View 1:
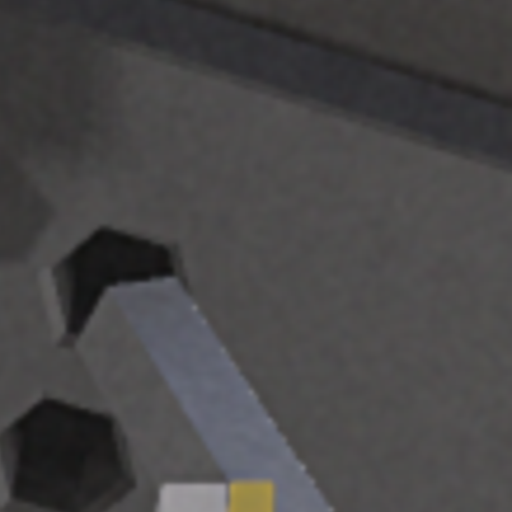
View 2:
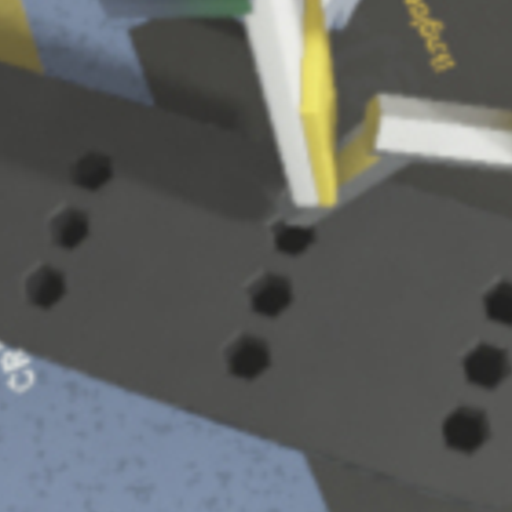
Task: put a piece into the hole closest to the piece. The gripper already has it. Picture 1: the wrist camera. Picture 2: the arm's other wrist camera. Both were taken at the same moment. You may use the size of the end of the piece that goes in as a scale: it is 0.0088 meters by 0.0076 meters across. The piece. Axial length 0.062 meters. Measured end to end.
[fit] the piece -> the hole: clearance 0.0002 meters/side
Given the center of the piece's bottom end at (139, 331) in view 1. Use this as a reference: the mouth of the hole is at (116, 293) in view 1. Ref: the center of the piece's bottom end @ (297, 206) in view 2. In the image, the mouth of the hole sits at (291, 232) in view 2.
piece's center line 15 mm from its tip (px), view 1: (214, 451)
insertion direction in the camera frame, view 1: [0.00, -0.37, 0.93]
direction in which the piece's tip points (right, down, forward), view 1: [-0.34, -0.45, 0.83]
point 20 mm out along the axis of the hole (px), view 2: (280, 199)
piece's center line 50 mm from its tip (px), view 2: (385, 141)
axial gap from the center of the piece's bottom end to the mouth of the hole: 10.8 mm
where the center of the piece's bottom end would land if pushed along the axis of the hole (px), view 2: (302, 223)
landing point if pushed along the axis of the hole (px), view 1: (147, 267)

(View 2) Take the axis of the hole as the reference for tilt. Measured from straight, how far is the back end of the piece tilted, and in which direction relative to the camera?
13°, toward the camera

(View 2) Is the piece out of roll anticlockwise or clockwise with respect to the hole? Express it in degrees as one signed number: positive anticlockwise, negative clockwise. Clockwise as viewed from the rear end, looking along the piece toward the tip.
19

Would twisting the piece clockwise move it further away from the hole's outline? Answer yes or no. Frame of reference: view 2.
No

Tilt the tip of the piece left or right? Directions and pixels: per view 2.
Right

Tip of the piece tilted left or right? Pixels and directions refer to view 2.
Left

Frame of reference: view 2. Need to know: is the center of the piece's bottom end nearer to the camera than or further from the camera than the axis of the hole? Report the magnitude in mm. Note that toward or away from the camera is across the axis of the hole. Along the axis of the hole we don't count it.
further, 1.2 mm

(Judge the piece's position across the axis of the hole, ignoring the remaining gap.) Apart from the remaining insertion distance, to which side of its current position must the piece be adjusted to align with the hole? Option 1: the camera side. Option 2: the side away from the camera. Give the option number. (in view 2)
1

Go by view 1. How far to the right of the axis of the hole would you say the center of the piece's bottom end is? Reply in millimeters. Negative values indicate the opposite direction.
1.8
